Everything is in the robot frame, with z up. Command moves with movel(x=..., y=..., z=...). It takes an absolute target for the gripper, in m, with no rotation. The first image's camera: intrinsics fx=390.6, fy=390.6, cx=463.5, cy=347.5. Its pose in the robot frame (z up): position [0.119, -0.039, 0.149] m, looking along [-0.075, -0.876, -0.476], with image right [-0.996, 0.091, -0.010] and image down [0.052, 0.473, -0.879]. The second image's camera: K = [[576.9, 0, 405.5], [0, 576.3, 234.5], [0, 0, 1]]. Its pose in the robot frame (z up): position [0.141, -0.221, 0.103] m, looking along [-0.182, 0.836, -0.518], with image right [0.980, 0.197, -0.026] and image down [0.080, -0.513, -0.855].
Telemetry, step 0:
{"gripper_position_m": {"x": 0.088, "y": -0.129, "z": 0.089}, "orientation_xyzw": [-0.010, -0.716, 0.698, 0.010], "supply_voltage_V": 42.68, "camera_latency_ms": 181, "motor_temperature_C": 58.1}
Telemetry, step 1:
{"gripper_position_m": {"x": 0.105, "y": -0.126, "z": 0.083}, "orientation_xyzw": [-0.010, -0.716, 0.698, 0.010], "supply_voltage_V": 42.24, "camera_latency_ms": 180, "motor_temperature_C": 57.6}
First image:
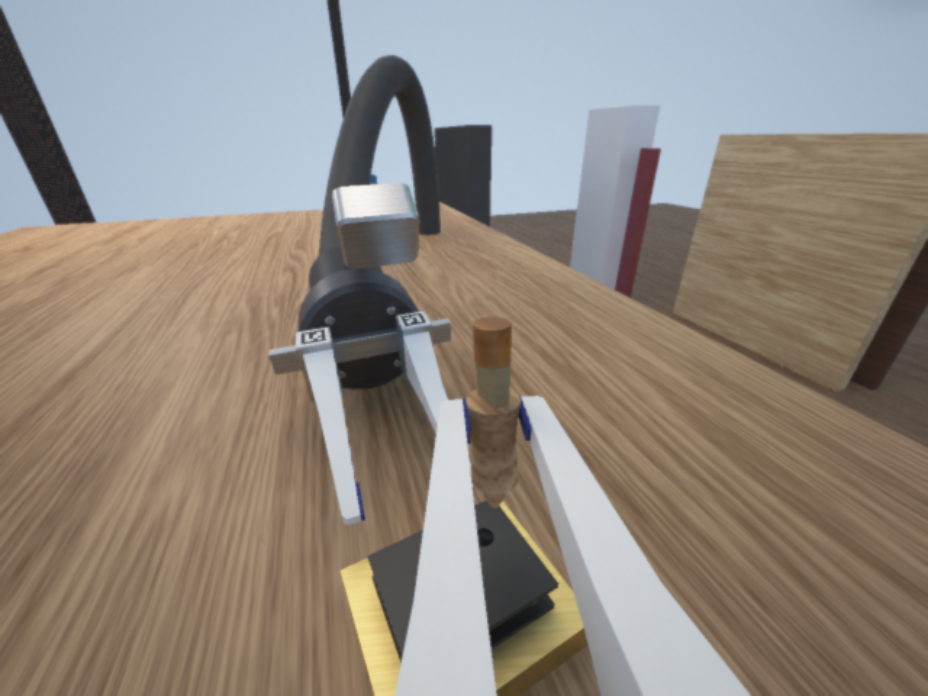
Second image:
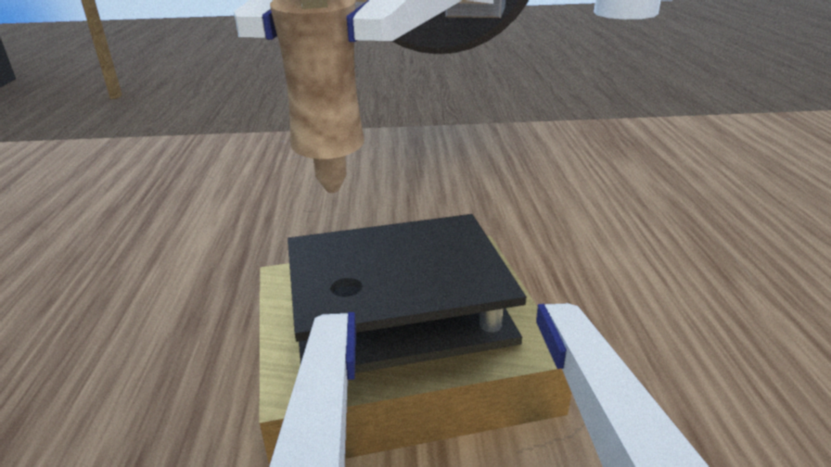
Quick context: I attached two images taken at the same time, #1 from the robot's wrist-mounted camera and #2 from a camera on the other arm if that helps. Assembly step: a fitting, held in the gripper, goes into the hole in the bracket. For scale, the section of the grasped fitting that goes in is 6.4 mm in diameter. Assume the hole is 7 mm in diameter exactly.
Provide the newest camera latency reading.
180 ms
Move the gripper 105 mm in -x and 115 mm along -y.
movel(x=0.000, y=-0.241, z=0.083)
